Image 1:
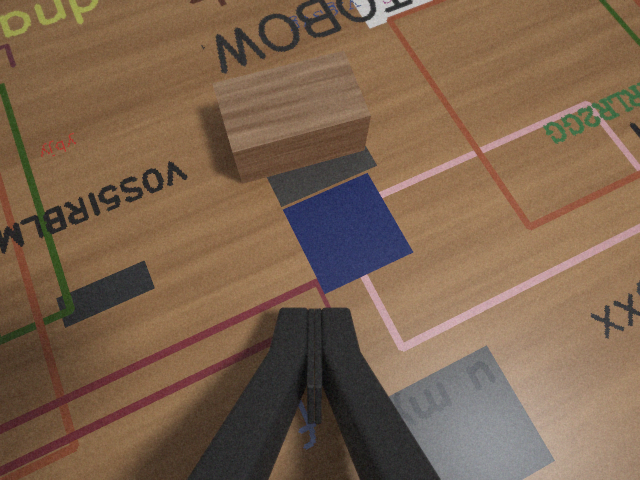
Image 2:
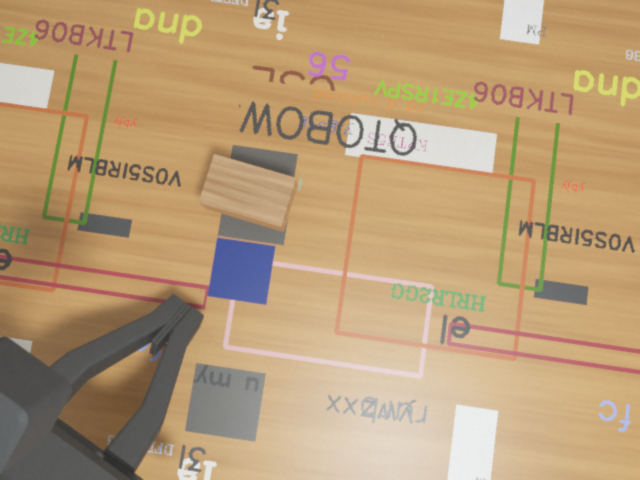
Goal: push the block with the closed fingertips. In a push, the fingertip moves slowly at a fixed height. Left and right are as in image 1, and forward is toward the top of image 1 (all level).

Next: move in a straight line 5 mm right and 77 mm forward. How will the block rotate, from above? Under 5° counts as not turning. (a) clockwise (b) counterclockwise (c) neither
b

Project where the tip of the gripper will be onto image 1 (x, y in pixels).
[329, 123]

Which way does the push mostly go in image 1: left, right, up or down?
up

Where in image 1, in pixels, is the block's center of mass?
[292, 118]

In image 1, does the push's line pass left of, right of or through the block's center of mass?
Right of it

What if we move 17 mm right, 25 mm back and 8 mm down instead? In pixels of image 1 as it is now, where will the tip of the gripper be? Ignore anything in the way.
[366, 408]

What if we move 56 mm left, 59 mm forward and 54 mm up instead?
[101, 64]
